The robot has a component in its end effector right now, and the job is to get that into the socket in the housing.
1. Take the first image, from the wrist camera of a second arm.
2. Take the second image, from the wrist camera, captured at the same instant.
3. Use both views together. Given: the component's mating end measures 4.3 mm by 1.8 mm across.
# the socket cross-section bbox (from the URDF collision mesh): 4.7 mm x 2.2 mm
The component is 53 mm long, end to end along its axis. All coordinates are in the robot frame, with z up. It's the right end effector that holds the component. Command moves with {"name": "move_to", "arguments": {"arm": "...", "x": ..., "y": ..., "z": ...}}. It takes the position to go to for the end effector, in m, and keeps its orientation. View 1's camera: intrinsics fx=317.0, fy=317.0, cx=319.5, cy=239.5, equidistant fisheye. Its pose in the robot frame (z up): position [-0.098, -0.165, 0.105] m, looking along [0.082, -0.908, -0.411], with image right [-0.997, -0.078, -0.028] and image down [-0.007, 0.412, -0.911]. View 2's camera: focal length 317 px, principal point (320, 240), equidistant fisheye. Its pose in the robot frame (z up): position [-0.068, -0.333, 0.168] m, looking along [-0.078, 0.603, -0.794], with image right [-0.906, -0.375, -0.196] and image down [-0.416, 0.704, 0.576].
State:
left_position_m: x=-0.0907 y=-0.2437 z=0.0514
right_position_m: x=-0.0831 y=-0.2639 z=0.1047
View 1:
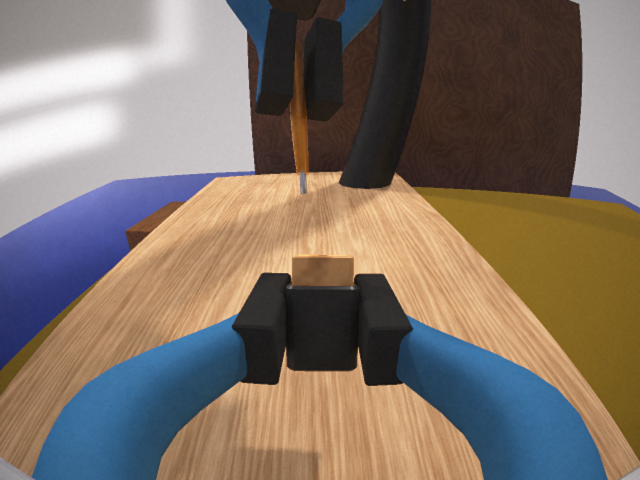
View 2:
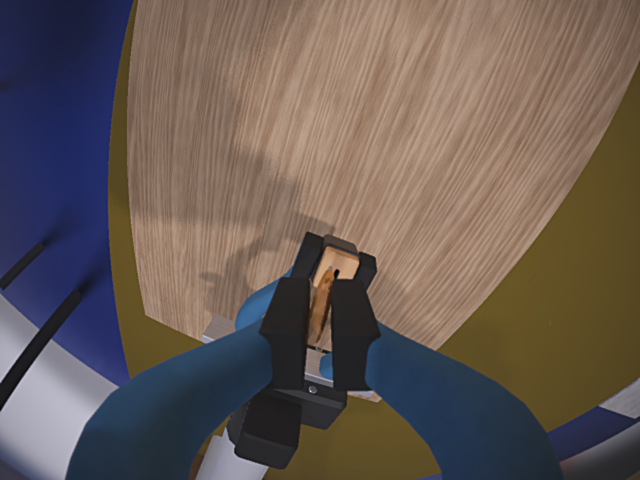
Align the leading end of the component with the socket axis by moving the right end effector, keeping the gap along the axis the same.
{"name": "move_to", "arguments": {"arm": "right", "x": -0.0891, "y": -0.2594, "z": 0.1069}}
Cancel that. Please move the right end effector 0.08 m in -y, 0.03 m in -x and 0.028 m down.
{"name": "move_to", "arguments": {"arm": "right", "x": -0.1131, "y": -0.3439, "z": 0.0767}}
